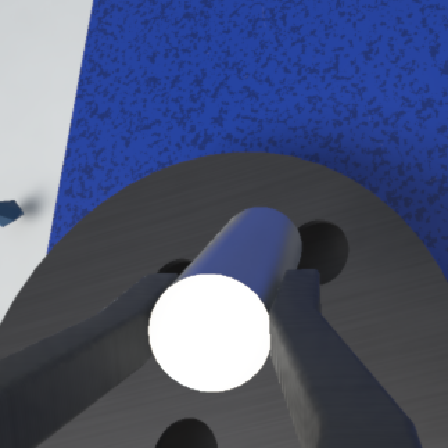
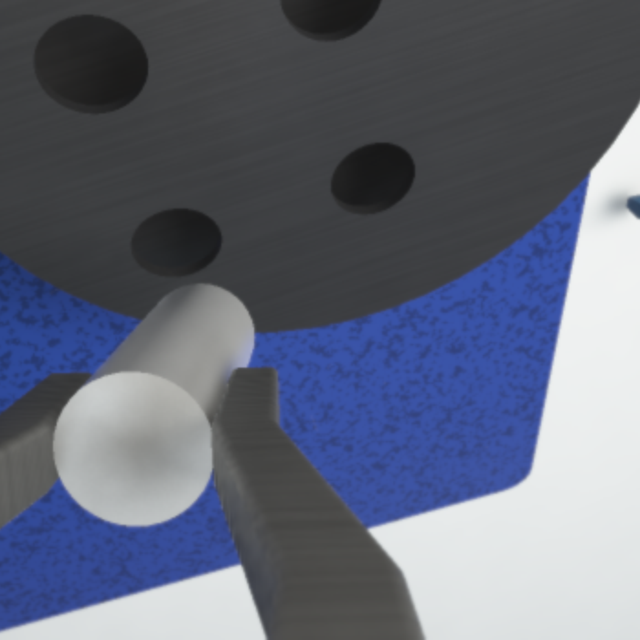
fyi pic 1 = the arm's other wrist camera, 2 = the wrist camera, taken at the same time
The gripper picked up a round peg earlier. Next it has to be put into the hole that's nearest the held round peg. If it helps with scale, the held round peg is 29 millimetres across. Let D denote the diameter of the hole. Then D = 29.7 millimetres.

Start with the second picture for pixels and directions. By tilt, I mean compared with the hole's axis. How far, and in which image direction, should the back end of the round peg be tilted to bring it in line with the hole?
13° to the right

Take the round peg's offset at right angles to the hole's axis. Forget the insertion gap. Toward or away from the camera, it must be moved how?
Away from the camera

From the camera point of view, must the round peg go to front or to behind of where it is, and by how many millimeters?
To behind, 10.1 mm

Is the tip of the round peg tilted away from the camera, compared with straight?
Yes

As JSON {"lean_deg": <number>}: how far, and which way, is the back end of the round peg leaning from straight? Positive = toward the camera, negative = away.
{"lean_deg": 32}

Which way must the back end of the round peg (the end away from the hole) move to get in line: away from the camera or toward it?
Away from the camera

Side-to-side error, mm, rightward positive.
3.2 mm

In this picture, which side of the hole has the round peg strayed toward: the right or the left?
It has strayed toward the right.

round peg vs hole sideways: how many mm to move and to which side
3.2 mm, left
